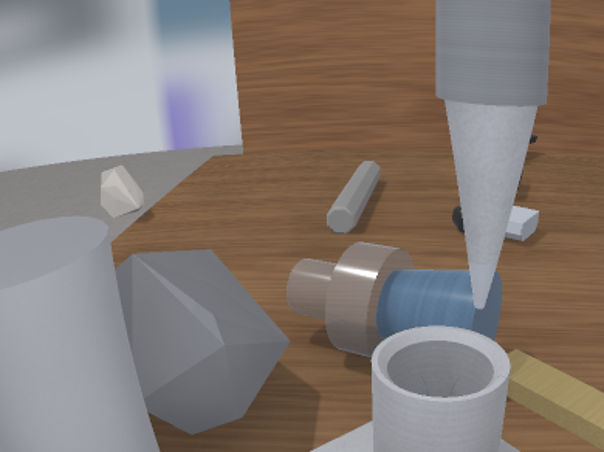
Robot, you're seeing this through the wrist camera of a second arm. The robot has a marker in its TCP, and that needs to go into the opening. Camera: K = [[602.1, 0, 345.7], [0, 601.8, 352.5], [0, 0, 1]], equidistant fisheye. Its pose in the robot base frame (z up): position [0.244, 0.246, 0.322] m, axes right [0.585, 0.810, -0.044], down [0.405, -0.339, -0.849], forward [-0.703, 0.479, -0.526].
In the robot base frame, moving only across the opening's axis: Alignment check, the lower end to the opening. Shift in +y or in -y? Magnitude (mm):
-y, 1 mm
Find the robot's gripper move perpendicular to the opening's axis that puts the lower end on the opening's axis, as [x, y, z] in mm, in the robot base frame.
[-8.5, -1.4, 0.0]
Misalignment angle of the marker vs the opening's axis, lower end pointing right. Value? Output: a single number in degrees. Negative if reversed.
-1
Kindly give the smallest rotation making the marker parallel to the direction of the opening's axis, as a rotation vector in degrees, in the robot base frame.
[0, 0, 0]
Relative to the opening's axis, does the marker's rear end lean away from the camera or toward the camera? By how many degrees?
0 degrees
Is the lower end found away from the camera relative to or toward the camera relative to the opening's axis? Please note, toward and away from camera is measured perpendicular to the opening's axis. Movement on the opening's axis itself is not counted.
Toward
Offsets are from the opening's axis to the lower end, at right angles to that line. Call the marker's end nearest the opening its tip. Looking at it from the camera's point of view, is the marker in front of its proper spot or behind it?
front
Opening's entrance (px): (440, 360)
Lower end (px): (479, 306)
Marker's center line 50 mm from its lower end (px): (492, 39)
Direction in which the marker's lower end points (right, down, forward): [0.03, 0.85, 0.53]
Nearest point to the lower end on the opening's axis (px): (443, 293)
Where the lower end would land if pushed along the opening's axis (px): (474, 374)
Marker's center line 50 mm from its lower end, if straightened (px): (489, 39)
